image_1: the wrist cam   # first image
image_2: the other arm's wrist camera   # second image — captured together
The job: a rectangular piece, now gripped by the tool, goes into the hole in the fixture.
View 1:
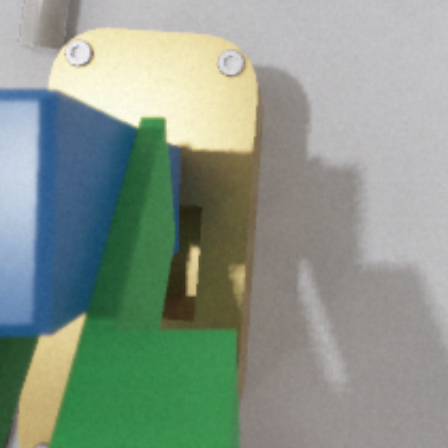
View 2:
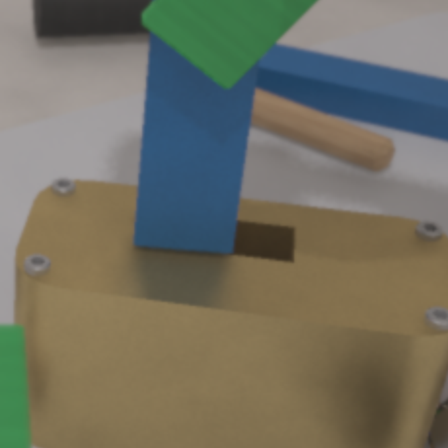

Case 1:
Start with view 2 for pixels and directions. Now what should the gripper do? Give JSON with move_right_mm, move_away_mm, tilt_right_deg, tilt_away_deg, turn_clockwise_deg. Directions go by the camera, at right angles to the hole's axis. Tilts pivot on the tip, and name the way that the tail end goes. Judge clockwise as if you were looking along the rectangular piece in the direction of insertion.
{"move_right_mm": 11.7, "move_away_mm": 3.4, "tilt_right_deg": 1, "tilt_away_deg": -1, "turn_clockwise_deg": 4}
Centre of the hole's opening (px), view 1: [164, 261]
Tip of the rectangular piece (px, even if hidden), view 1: [151, 198]
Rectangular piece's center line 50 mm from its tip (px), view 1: [95, 202]
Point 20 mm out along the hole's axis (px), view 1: [146, 273]
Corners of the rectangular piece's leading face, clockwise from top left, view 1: [129, 153], [174, 153], [173, 244], [127, 244]
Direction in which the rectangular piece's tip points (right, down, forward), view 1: [-0.01, 0.10, 0.99]
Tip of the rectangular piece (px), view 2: [182, 238]
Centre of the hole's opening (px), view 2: [240, 238]
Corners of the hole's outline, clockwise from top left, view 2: [190, 214], [295, 227], [294, 262], [185, 248]
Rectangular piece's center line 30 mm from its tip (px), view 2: [197, 106]
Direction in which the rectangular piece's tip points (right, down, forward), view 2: [0.01, 0.80, 0.60]
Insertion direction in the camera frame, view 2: [0.00, 0.79, 0.62]
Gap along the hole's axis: 0.3 mm
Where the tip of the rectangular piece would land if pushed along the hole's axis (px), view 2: [182, 239]
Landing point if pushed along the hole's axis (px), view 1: [151, 198]

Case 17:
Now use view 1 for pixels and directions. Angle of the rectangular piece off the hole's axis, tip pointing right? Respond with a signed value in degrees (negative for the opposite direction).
-1

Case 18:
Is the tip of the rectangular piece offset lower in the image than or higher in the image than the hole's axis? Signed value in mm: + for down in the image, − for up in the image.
-11.9

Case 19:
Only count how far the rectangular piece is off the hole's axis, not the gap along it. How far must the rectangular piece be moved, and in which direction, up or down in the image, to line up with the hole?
11.9 mm down
